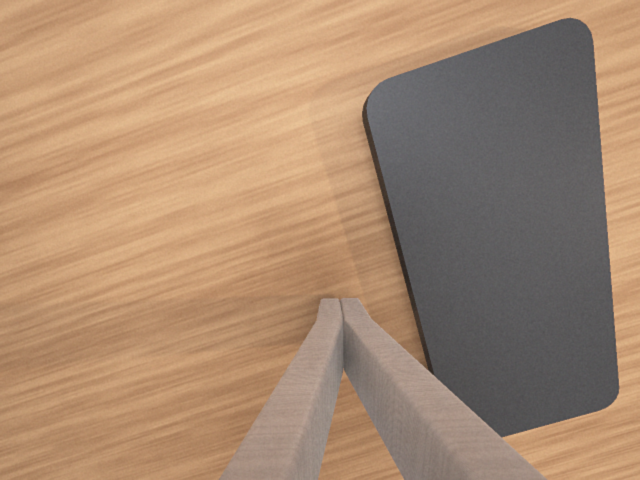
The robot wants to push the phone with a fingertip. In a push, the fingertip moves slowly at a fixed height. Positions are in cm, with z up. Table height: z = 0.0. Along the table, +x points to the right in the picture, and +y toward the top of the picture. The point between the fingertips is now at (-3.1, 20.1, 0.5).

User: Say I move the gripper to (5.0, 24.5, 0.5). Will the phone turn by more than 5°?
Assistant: Yes
